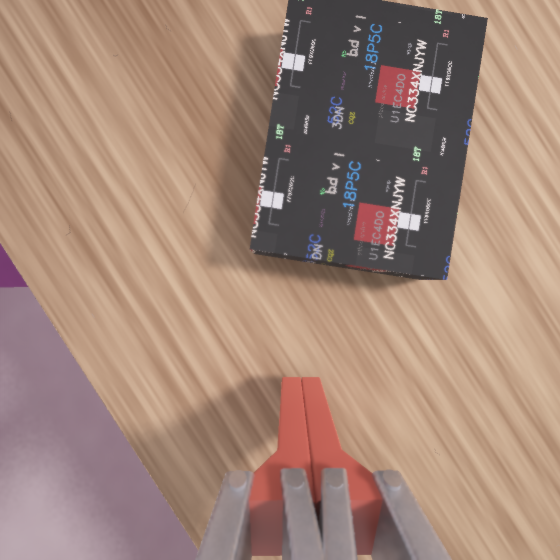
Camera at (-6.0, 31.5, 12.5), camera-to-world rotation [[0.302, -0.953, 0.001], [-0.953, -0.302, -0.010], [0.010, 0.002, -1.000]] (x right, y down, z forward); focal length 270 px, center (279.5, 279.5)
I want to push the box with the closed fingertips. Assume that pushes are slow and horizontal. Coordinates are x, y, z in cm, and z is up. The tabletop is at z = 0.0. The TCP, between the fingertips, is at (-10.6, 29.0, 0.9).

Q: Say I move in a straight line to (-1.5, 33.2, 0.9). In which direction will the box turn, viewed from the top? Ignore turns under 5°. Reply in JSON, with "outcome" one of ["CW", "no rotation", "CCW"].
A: {"outcome": "CW"}

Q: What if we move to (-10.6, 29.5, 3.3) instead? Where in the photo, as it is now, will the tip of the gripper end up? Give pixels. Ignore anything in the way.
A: (290, 425)
